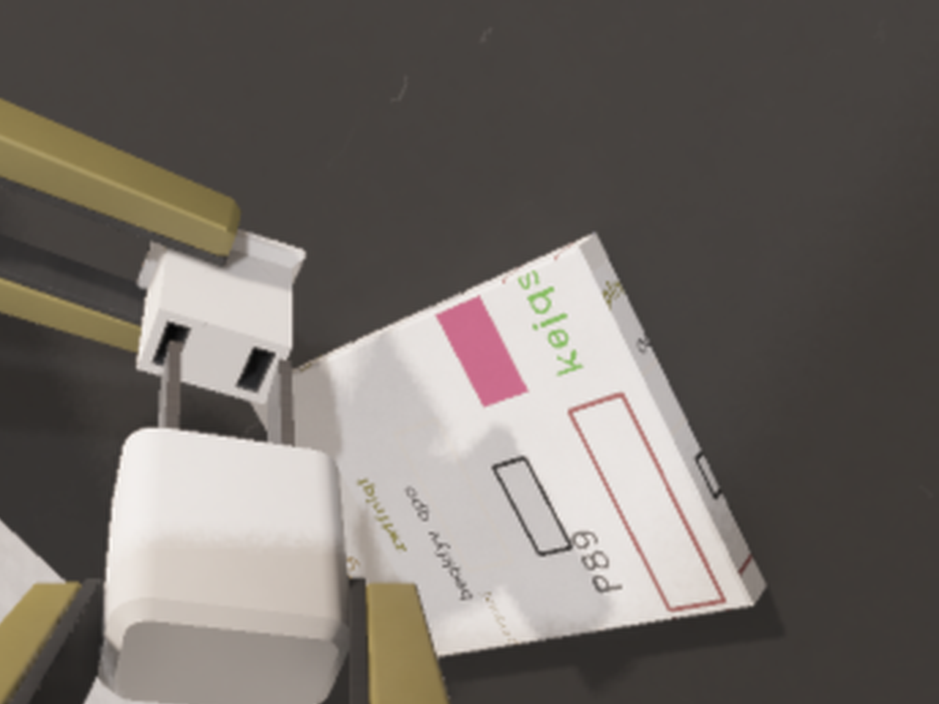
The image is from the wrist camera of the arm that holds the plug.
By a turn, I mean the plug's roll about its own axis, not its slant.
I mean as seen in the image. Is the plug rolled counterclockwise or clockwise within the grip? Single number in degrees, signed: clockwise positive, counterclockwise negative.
+15

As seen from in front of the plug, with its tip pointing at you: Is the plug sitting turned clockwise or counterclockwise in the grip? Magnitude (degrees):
counterclockwise, 15°

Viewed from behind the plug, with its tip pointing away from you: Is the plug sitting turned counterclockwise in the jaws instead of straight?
no

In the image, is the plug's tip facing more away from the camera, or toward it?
away

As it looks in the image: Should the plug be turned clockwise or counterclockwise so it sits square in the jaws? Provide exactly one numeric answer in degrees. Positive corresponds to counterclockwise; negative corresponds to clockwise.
+15
